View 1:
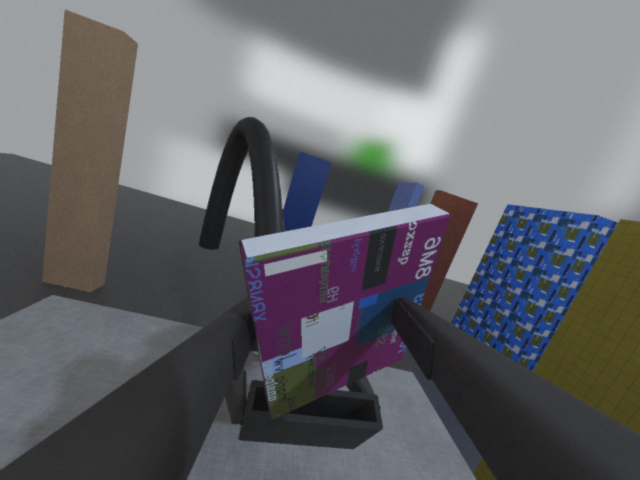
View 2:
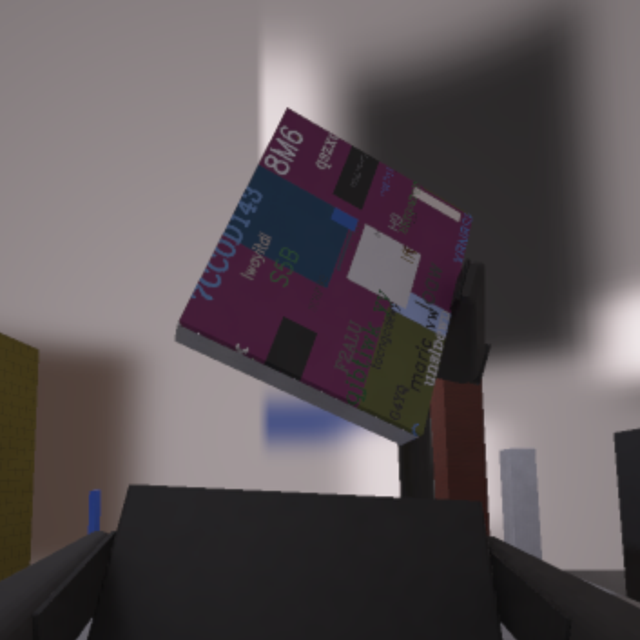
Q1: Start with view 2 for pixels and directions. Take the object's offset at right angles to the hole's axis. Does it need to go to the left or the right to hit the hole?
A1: right

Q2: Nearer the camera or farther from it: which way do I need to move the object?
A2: Farther from it.

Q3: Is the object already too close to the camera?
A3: Yes

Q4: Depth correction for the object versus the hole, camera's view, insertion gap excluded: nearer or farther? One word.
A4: farther

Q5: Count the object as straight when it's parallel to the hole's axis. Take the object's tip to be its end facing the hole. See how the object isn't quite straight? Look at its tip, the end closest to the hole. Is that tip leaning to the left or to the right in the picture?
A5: Left

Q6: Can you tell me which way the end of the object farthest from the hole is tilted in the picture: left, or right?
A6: Right

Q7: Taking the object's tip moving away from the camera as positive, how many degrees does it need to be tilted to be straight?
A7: -7°

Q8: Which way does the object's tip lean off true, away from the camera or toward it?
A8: Away
